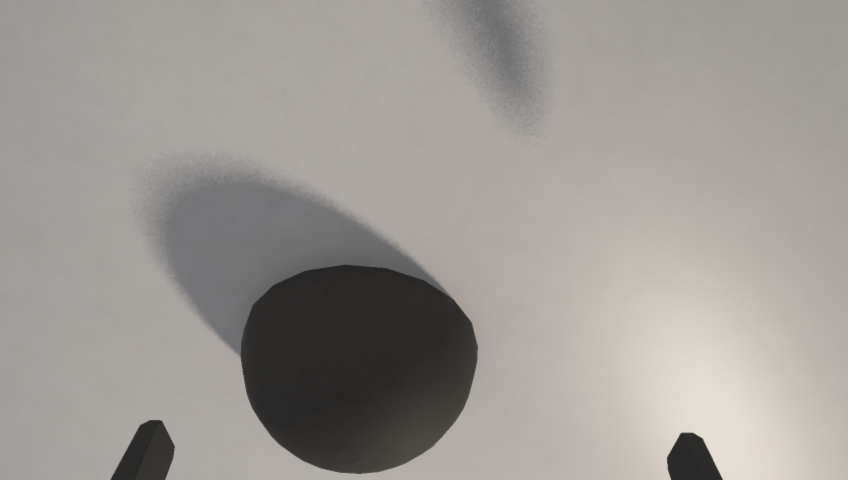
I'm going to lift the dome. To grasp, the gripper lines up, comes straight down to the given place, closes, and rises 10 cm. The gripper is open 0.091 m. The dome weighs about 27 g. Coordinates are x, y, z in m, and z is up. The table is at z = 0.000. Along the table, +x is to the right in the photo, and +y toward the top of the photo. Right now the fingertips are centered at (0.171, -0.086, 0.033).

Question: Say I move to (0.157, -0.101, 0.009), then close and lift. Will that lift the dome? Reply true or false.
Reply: true

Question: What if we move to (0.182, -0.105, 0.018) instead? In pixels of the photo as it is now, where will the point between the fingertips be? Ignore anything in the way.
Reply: (470, 426)
